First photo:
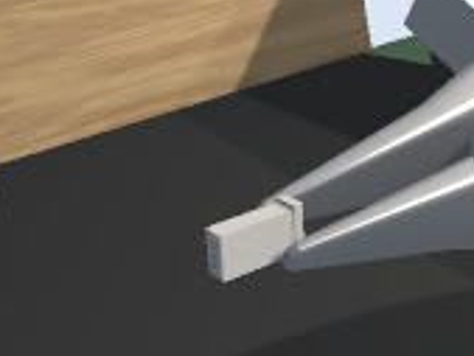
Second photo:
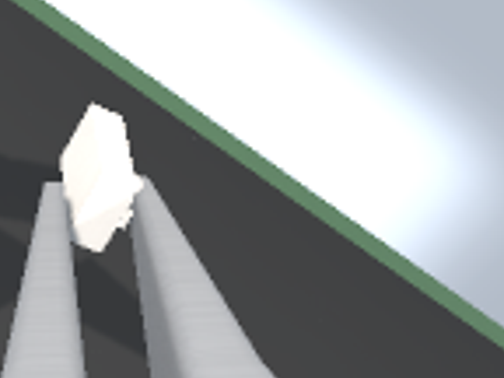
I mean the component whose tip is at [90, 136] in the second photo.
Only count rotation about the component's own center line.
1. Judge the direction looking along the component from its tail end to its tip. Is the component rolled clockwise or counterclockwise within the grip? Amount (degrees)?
28° clockwise
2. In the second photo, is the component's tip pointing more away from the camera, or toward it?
away
